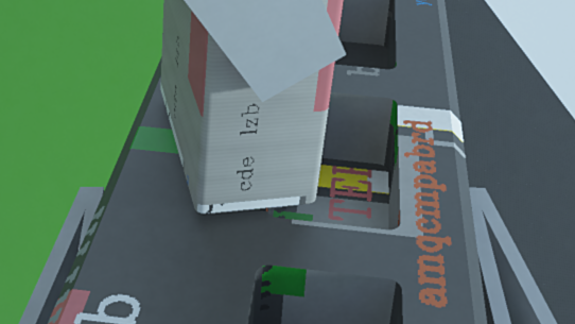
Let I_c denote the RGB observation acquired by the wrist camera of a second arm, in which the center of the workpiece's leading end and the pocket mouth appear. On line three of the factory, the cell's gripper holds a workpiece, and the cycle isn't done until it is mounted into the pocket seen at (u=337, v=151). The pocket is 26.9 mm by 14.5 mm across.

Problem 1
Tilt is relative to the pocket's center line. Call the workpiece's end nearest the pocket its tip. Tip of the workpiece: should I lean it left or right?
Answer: Right.
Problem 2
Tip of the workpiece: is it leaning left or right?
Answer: Left.
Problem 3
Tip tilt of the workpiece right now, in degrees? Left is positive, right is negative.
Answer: +2°
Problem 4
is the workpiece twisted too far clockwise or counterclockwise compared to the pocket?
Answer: counterclockwise
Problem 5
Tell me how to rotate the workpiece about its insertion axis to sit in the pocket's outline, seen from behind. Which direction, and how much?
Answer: Clockwise, 21 degrees
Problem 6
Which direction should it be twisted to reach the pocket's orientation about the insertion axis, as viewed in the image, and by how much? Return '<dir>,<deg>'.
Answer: clockwise,21
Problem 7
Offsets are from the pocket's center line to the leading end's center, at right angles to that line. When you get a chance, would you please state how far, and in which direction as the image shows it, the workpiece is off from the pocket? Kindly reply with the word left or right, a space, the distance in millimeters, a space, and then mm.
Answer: left 13 mm
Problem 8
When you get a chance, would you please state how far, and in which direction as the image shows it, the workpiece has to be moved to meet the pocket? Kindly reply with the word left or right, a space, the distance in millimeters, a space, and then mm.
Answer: right 13 mm
